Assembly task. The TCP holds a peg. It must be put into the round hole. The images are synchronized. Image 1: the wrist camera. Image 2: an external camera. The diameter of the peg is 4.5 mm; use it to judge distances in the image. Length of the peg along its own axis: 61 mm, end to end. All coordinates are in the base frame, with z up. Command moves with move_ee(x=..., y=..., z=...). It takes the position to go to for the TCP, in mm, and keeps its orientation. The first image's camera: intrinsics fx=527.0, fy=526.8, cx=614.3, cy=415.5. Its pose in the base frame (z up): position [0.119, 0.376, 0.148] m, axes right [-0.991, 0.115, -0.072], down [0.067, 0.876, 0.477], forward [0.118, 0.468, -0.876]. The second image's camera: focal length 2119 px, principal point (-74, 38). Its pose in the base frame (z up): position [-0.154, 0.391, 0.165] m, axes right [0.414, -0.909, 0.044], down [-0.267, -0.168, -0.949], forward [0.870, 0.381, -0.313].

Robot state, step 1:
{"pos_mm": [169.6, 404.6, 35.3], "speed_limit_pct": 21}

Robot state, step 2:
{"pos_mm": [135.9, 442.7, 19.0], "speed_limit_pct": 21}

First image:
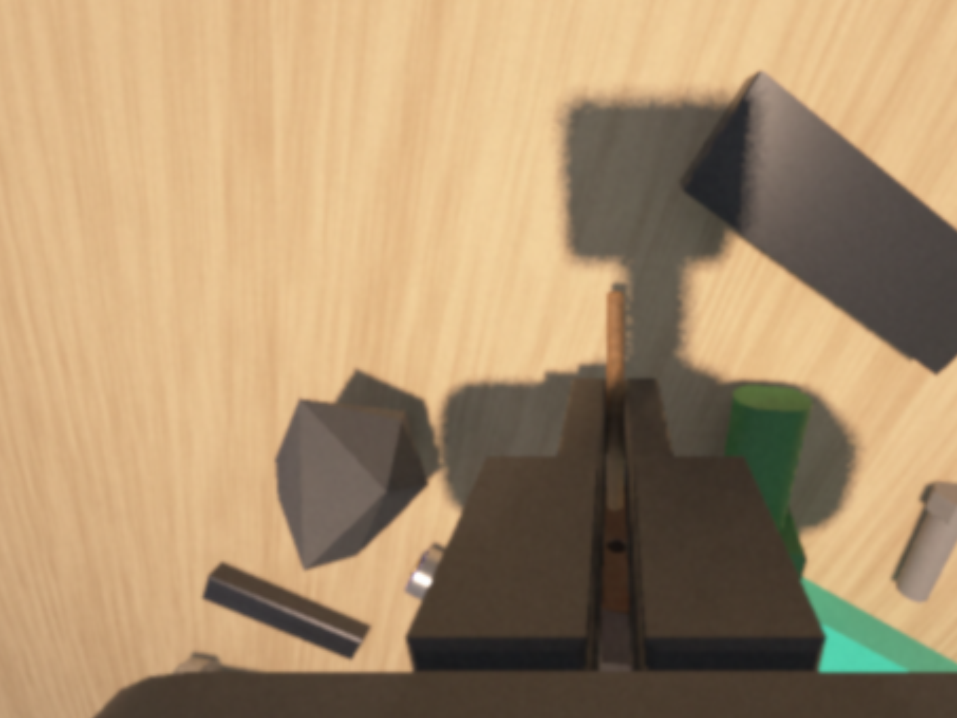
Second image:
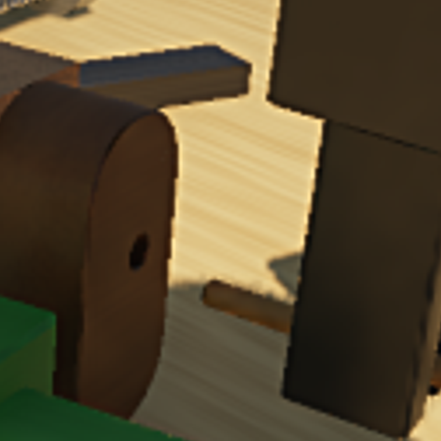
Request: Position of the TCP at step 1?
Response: [169.6, 404.6, 35.3]
